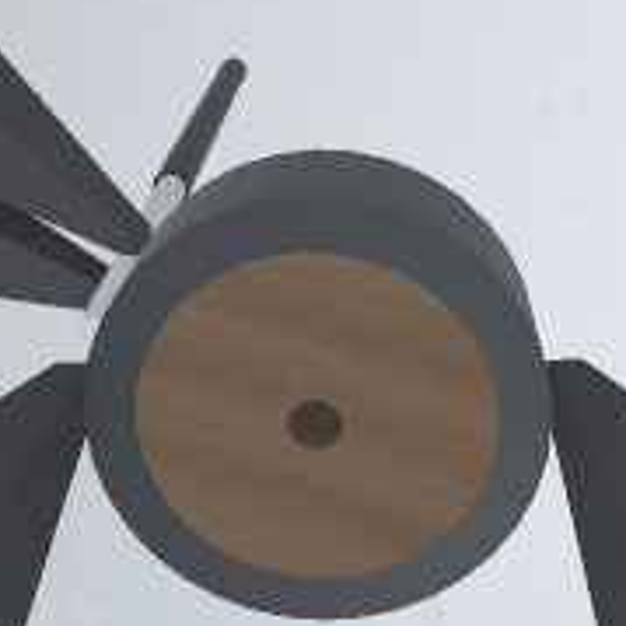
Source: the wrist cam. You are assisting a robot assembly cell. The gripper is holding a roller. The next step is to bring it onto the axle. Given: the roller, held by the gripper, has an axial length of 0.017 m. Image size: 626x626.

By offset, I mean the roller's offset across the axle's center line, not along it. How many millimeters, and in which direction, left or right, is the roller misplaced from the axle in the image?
24.0 mm, right

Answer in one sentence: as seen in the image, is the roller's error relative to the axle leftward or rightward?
Its error is rightward.

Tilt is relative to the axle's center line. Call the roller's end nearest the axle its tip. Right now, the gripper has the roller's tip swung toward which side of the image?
Right

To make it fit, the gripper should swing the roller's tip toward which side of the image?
Left

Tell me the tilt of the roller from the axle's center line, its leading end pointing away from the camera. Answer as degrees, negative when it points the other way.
-1
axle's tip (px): (94, 337)
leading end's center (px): (326, 351)
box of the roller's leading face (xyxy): [123, 148, 535, 529]
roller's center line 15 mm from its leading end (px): (317, 414)
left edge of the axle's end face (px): (75, 332)
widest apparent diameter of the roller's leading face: 413 px
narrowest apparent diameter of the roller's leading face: 379 px
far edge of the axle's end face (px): (90, 355)
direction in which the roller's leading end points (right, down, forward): [0.04, -0.38, 0.92]
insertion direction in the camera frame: [0.01, -0.38, 0.92]
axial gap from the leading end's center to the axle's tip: 1.6 mm
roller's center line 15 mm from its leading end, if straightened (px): (323, 414)
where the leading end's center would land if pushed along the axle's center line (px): (326, 345)
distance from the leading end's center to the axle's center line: 24.9 mm
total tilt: 2 degrees
